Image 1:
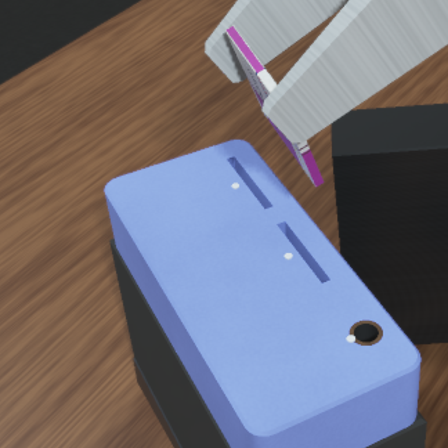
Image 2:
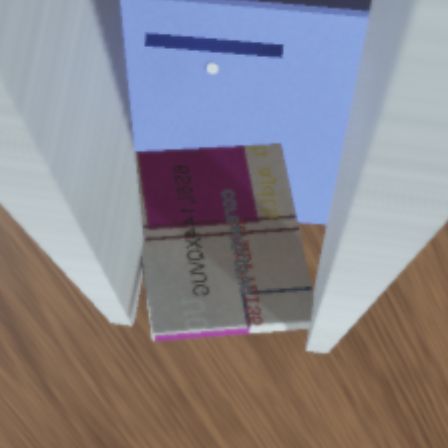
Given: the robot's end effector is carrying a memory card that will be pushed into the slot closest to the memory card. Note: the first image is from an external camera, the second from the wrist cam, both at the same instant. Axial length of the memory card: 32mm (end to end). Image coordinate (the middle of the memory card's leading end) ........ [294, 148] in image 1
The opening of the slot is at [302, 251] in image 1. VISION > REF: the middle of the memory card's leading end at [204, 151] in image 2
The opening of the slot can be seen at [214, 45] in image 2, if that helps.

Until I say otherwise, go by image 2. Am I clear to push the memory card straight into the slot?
Not yet. Swing the memory card's rear end 13° left and 20° to the near side, pivoting on its leading end. Move the memory card 1 mm to the near side. Then guide it straight in.
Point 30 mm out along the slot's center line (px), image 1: [299, 156]
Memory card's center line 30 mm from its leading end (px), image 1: [258, 70]
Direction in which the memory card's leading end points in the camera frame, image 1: [0.18, 0.47, 0.87]
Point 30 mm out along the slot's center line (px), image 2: [205, 134]
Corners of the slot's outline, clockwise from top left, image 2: [144, 32], [283, 44], [282, 58], [144, 46]
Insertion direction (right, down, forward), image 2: [0.04, -0.74, 0.67]
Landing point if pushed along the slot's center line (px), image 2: [214, 52]
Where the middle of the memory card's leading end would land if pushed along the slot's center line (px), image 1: [298, 253]
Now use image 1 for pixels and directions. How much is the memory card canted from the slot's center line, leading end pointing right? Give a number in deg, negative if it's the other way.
12
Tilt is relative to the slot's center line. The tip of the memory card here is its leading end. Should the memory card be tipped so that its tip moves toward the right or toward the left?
Its tip should move toward the left.
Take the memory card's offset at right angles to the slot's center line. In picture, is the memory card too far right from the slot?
No
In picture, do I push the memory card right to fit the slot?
Yes
